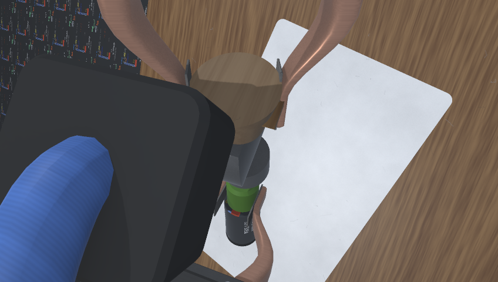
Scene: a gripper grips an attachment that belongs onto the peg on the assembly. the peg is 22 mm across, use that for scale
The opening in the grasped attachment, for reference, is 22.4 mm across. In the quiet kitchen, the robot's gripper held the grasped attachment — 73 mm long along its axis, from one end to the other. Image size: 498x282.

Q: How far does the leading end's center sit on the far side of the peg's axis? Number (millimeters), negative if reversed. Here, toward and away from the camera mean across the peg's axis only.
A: -5
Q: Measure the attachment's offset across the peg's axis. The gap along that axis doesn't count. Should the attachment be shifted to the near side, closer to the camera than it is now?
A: No
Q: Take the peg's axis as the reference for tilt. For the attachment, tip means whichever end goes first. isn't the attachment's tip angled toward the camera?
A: no
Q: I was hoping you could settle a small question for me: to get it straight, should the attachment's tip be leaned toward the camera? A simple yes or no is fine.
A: Yes
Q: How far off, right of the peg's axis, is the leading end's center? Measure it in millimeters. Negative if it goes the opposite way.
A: 2
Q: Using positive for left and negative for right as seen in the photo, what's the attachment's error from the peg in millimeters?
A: -2 mm
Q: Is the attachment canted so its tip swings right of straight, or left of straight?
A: Right
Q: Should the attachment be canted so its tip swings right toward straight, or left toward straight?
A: Left
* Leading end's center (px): [245, 166]
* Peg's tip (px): [242, 180]
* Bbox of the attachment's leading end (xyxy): [221, 145, 269, 188]
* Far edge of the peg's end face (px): [243, 170]
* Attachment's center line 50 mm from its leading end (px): [239, 120]
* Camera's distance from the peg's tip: 19.8 cm
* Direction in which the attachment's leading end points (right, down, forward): [0.05, 0.48, 0.88]
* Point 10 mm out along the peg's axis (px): [242, 171]
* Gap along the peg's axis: 21 mm
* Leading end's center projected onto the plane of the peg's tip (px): [245, 187]
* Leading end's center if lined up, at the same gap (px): [243, 159]
